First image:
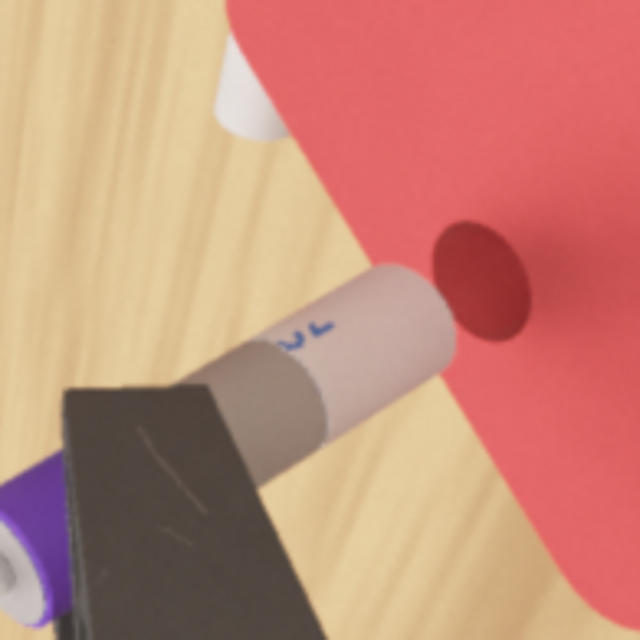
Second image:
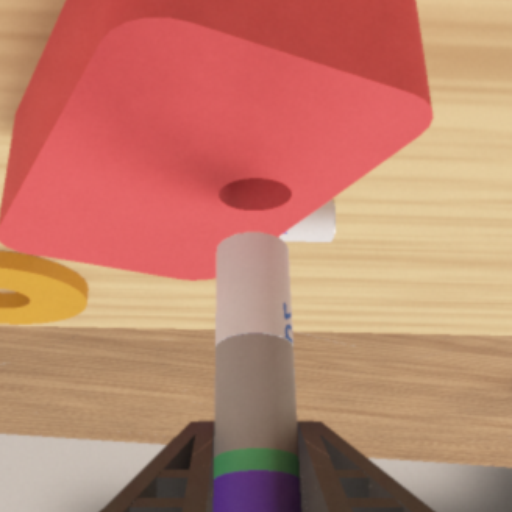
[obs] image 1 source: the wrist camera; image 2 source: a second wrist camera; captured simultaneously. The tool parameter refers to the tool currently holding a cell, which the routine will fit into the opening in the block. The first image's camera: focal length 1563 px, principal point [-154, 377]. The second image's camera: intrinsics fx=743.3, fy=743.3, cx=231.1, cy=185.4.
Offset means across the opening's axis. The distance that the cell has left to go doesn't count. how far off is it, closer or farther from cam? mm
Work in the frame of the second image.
closer, 0.9 mm

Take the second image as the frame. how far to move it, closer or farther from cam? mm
farther, 0.9 mm

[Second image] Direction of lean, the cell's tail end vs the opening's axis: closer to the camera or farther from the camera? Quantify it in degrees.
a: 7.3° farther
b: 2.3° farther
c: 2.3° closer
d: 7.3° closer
d

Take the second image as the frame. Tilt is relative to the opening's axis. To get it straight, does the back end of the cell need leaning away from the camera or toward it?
Away from the camera
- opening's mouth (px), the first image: [479, 282]
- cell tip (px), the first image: [406, 319]
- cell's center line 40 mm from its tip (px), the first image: [43, 541]
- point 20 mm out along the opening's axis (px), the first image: [296, 362]
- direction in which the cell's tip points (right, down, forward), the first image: [0.81, -0.43, 0.40]
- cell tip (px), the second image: [252, 248]
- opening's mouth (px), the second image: [255, 195]
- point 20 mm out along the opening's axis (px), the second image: [257, 322]
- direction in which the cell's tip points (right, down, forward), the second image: [0.00, -0.82, 0.57]
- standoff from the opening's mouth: 9.1 mm
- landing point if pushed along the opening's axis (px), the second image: [251, 192]
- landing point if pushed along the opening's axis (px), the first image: [488, 282]
